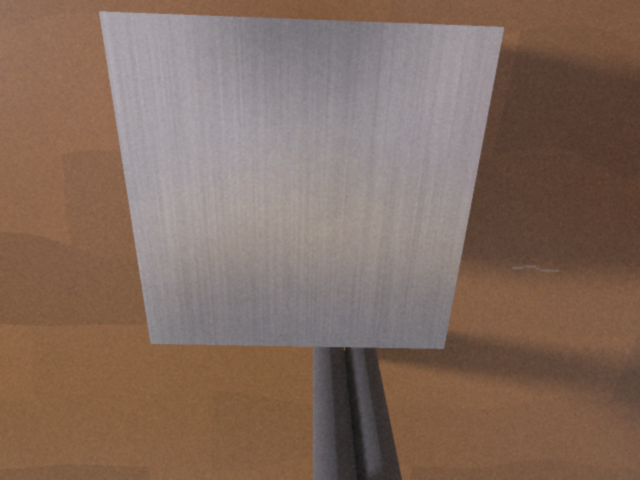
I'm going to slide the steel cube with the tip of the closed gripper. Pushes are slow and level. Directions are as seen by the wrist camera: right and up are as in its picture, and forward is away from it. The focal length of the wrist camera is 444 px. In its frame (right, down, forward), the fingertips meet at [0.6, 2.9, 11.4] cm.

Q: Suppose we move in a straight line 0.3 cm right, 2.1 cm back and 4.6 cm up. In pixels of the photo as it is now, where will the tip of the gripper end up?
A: [365, 157]

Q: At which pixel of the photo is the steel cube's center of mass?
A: [303, 164]

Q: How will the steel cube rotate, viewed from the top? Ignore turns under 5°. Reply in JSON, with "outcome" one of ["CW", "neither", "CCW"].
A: {"outcome": "CCW"}
